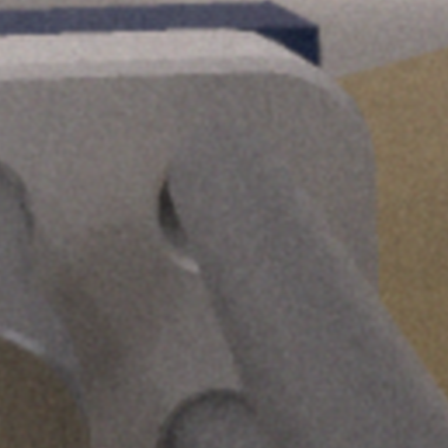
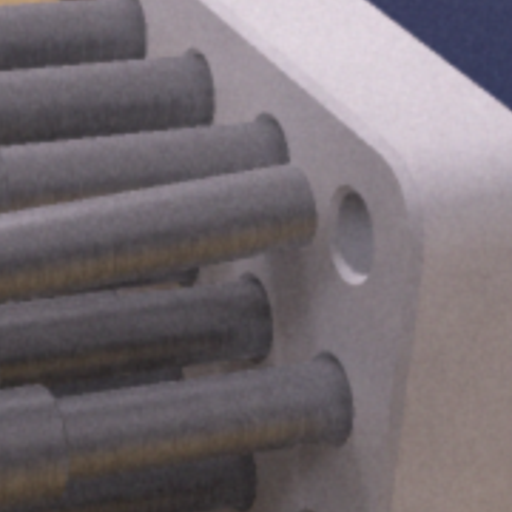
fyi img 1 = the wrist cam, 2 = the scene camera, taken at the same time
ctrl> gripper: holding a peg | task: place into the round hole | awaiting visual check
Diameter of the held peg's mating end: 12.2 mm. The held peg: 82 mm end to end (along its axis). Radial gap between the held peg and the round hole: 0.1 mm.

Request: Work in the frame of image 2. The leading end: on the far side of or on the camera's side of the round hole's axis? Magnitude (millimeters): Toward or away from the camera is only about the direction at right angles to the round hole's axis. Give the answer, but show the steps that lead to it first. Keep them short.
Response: Image 2: leading end at [298, 205], round hole at [350, 234]
Image 1: leading end at [226, 178], round hole at [214, 210]
Let g be the gap along the axis, d the offset away from image 2's camera, and s the offset downward in image 2
s ≈ -5.1 mm
In image 2 it looks 6.8 mm out along the axis: 0.89 g + 0.46 d = 6.8
In image 1 it looks 2.9 mm across the axis (right is positive): -1.0 d - 0.08 s = 2.9
Solving: g = 8.9 mm, d = -2.5 mm
Answer: camera's side, 2.5 mm
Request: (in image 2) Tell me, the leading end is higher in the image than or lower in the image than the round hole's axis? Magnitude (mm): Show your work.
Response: Leading end at [298, 205], round hole at [350, 234]
Gap along the axis ≈ 9.0 mm
Pushed straight in, it lands at [353, 198]
Its miss has a component of 35.4 px up in the image
Scale that way ≈ 6.88 px/mm
Offset = 35.4 / 6.88 = 5.1 mm
Answer: higher, 5.1 mm
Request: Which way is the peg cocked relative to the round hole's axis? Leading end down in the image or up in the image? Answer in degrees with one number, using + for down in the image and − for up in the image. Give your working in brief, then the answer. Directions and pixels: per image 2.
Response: Leading end at [298, 205]
30 mm back along its center line: [102, 240]
If it were straight, that would be at [105, 227]
The difference has a component of 12.5 px down in the image
At about 7.21 px/mm, that's 12.5 / 7.21 = 1.7 mm
Its back end leans asin(1.7 / 30) = 3° that way, so its leading end points up in the image
Answer: -3
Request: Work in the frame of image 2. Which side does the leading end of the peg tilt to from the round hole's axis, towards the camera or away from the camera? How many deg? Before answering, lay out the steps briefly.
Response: Leading end at [298, 205]
30 mm back along its center line: [102, 240]
If it were straight, that would be at [105, 227]
The difference has a component of 4.6 px away from the camera
At about 2.7 px/mm, that's 4.6 / 2.7 = 1.7 mm
Its back end leans asin(1.7 / 30) = 3° that way, so its leading end points towards the camera
Answer: towards, 3 degrees
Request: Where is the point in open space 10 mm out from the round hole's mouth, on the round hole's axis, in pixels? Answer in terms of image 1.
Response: [231, 235]
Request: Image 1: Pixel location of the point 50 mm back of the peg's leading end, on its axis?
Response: [345, 408]
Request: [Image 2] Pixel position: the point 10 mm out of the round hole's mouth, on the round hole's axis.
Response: [288, 242]
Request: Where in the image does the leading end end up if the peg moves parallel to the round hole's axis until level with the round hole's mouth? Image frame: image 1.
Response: [211, 159]
